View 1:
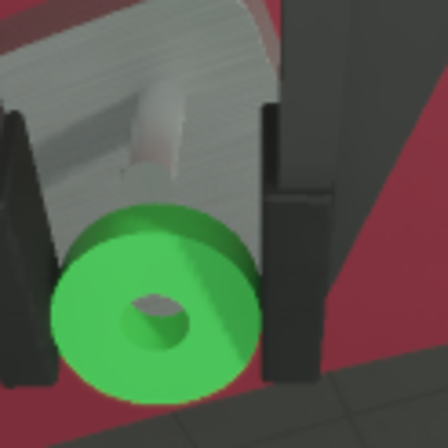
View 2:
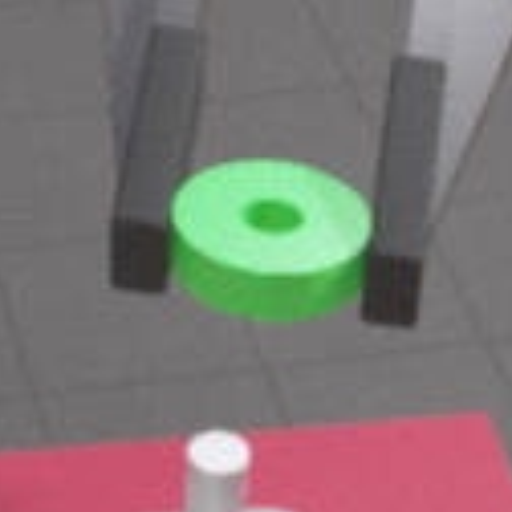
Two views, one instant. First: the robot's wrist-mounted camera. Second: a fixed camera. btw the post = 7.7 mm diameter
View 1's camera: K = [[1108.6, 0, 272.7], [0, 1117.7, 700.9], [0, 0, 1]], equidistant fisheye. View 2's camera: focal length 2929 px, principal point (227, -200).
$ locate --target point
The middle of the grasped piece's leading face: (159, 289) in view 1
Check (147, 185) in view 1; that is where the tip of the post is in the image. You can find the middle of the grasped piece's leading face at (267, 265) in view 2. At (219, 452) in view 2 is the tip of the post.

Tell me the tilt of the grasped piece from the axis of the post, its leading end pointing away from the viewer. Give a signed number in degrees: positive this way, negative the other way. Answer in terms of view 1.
+3

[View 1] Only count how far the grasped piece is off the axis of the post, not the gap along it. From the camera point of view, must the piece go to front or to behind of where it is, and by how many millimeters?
To behind, 3.0 mm

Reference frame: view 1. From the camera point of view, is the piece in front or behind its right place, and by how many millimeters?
In front, 3.0 mm
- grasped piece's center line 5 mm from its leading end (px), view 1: (156, 312)
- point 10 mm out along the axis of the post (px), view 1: (141, 222)
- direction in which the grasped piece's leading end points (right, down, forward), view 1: [0.00, -0.81, 0.59]
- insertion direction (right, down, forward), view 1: [0.00, -0.84, 0.54]
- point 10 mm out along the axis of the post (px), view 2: (224, 391)
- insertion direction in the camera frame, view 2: [-0.07, 0.88, 0.47]
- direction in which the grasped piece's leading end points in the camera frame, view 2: [-0.07, 0.90, 0.43]
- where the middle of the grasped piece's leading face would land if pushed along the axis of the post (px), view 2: (251, 445)
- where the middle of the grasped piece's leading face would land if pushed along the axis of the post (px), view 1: (174, 170)
